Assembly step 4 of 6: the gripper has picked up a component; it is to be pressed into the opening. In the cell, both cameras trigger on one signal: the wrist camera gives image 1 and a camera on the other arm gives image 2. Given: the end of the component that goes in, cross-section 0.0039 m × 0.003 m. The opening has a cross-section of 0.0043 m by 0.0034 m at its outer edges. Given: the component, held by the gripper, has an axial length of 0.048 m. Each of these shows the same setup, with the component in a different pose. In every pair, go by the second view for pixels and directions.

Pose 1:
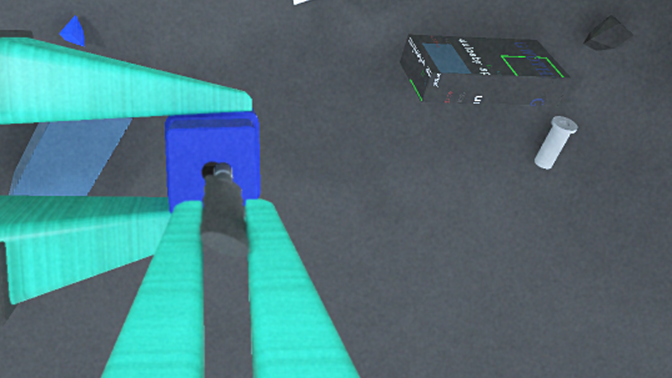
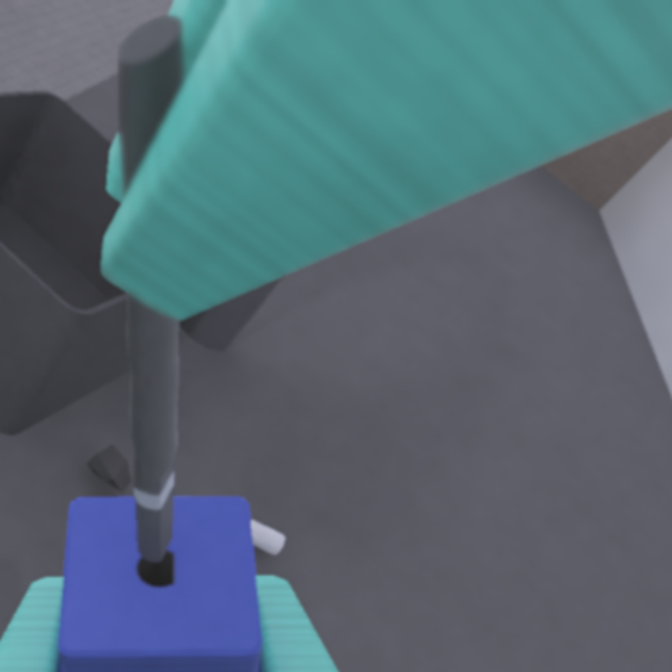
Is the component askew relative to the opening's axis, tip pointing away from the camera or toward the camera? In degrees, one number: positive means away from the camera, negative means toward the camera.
0
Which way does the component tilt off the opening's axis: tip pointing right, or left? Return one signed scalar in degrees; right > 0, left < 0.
0
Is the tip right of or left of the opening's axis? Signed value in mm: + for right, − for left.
0
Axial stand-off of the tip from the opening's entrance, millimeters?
0 mm

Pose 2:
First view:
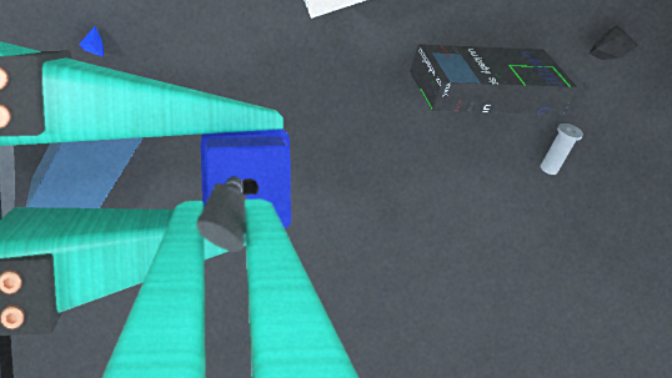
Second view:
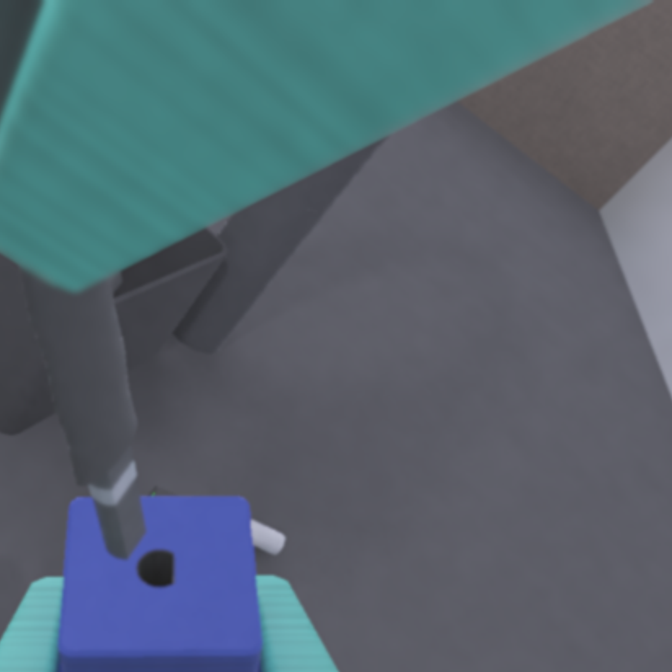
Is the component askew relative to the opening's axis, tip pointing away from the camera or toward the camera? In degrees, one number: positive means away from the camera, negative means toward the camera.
3
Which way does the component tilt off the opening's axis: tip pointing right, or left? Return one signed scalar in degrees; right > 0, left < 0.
5
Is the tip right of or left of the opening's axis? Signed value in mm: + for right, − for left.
-3
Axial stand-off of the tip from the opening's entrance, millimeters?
9 mm

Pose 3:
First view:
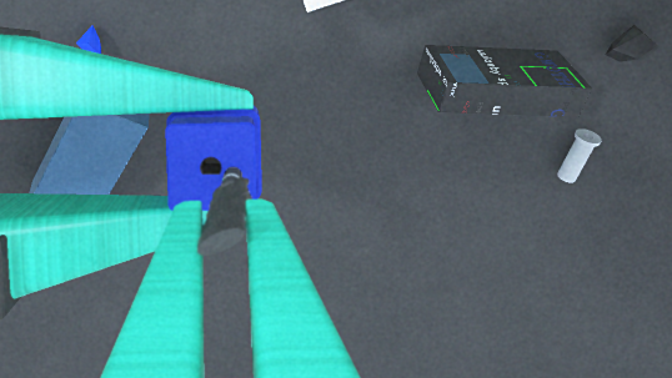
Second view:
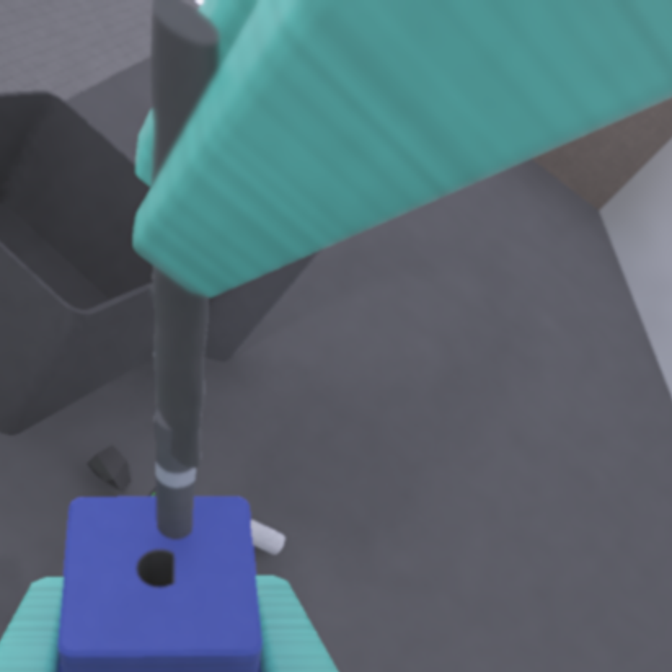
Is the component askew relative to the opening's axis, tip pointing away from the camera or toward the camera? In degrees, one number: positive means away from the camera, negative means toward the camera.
1
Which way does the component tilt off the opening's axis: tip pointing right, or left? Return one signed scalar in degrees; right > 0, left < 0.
0
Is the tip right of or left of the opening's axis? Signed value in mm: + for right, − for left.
2
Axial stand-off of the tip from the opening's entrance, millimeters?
1 mm

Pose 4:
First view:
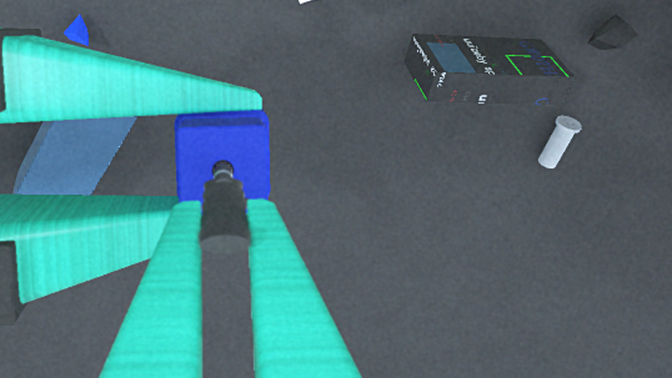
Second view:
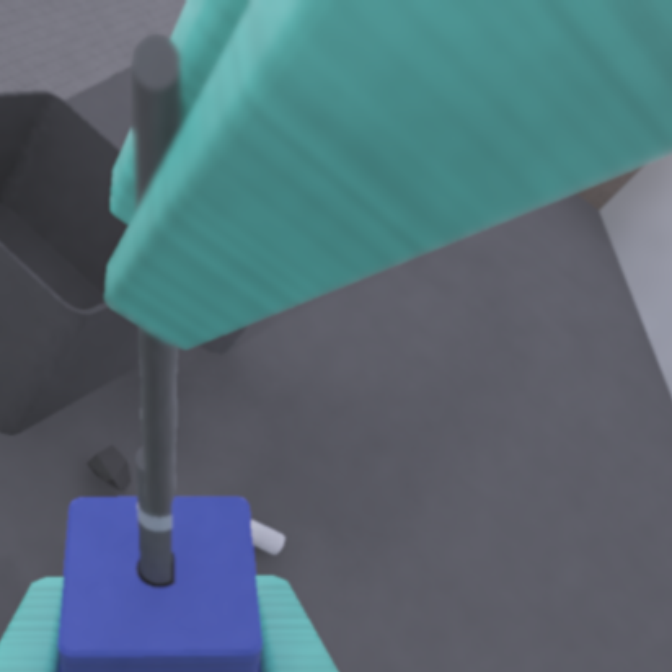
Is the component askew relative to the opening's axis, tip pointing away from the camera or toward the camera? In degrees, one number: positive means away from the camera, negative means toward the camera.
0
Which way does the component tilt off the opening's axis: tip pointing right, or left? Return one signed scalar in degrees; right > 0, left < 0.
0
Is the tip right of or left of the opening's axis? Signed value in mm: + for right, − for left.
0
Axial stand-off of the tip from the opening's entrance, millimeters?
0 mm
